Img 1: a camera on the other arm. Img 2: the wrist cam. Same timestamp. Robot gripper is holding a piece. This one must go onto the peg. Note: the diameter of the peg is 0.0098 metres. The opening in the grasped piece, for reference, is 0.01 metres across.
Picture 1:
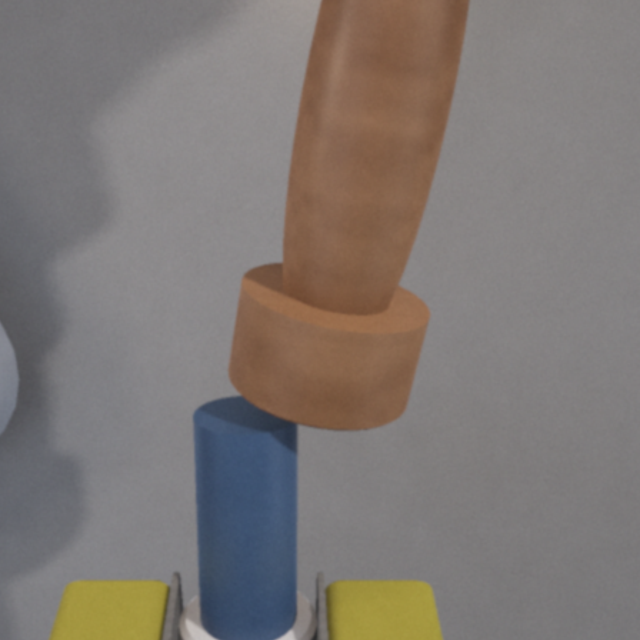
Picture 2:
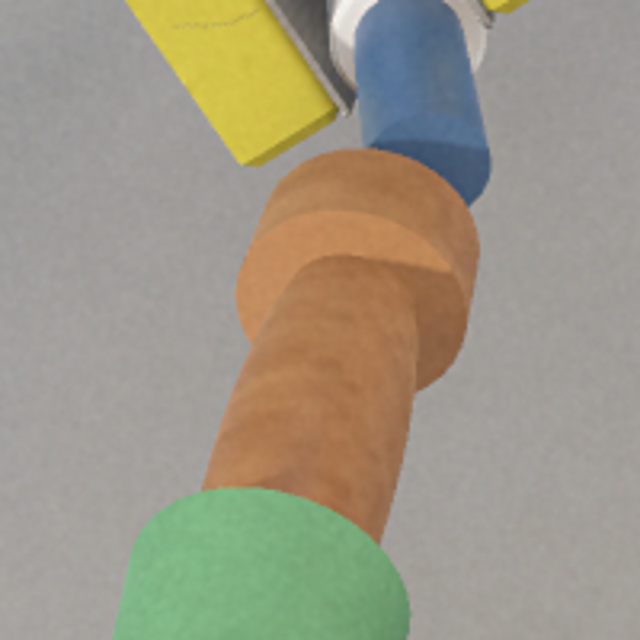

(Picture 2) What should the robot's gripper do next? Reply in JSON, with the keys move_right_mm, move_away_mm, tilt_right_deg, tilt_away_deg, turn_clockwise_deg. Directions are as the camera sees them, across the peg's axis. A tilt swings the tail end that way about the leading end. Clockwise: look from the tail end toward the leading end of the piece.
{"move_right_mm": 5.1, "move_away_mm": -4.7, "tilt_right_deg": 11, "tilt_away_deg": 2, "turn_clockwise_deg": 0}
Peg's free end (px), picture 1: (245, 413)
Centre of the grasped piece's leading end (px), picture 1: (317, 385)
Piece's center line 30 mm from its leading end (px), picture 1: (385, 51)
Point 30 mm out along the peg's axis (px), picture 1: (240, 73)
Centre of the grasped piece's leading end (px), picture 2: (369, 242)
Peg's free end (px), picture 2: (427, 168)
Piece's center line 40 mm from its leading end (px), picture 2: (263, 610)
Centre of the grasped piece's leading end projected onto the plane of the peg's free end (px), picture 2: (367, 226)
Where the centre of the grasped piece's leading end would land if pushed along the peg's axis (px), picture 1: (317, 406)
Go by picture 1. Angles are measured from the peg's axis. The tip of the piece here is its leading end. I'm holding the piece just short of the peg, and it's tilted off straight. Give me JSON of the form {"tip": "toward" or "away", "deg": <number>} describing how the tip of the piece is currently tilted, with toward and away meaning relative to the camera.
{"tip": "away", "deg": 7}
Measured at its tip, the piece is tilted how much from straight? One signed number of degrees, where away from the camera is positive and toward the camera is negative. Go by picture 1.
+7°
